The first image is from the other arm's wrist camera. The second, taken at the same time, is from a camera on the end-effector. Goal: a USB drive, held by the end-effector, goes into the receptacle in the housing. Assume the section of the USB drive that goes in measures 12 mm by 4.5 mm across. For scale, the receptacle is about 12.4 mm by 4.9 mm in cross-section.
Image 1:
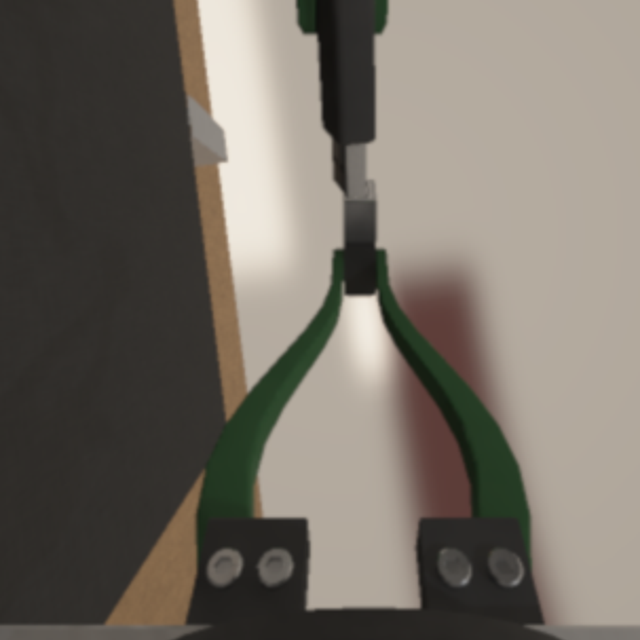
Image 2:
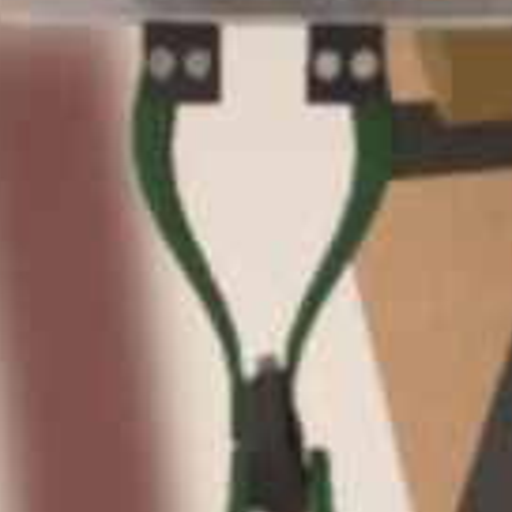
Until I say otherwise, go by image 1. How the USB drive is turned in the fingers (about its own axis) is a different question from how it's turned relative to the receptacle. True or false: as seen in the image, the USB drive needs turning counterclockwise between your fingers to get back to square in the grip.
False
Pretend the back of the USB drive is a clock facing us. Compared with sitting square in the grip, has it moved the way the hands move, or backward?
It has moved backward, 16.7°.
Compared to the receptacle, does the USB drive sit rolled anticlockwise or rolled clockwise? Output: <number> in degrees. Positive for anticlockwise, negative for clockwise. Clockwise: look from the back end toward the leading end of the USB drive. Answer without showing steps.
16.7
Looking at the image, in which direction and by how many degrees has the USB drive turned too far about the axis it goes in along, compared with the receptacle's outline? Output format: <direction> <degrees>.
counterclockwise 16.7
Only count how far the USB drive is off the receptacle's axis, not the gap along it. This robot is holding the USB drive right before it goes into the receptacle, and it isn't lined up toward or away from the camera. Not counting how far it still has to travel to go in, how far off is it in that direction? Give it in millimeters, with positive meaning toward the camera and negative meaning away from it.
+35.6 mm
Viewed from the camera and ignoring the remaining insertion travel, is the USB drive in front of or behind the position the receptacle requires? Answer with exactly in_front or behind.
in_front
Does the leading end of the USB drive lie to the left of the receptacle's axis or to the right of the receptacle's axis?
Left
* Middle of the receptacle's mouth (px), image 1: (359, 189)
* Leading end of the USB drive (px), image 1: (349, 188)
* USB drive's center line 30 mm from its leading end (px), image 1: (344, 43)
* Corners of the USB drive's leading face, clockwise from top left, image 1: (332, 180), (351, 177), (367, 196), (347, 199)
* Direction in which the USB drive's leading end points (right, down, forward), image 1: [0.02, 0.89, 0.45]
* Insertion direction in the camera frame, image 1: [0.00, 0.89, 0.45]
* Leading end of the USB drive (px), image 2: (273, 379)
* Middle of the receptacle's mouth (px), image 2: (261, 489)
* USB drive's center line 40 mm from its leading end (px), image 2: (279, 480)
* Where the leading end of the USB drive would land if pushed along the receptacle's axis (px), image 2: (273, 352)
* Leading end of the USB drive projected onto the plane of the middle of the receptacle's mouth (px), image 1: (349, 246)
